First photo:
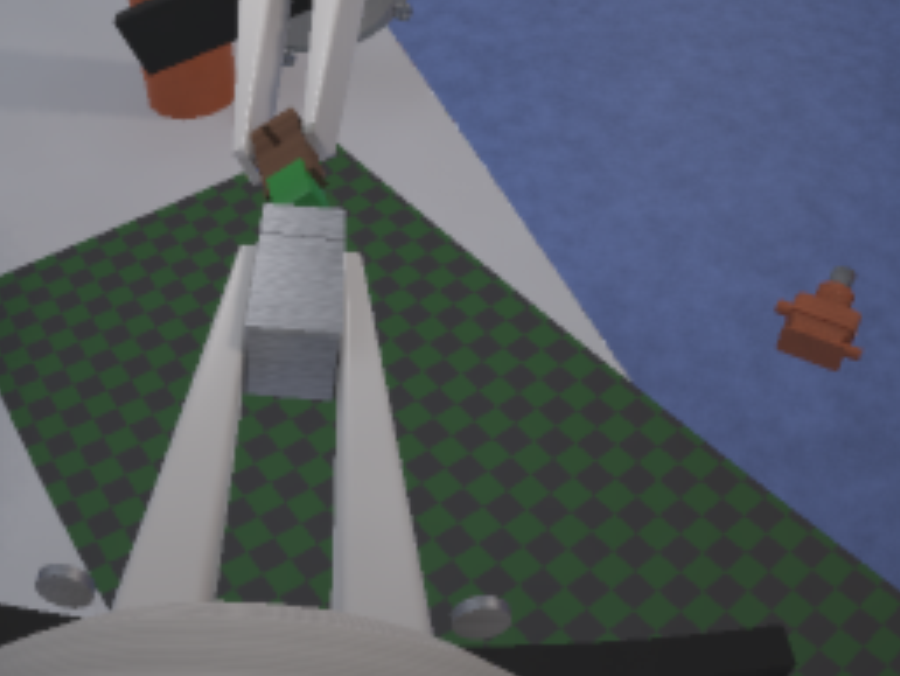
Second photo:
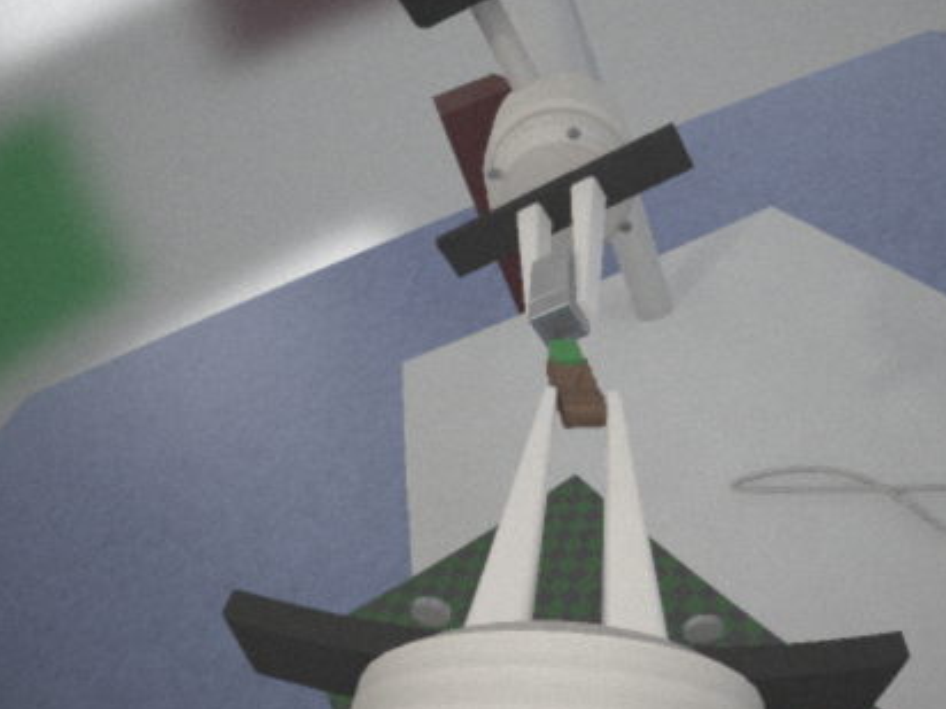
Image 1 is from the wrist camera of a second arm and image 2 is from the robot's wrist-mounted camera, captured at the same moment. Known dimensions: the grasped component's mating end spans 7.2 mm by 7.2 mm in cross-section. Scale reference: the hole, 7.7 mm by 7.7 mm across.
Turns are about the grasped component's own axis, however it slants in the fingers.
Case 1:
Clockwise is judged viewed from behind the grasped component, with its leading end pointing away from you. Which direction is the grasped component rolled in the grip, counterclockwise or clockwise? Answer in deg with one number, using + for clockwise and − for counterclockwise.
+5
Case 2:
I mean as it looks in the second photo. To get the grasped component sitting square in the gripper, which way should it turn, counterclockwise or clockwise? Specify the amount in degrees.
Counterclockwise, 5°
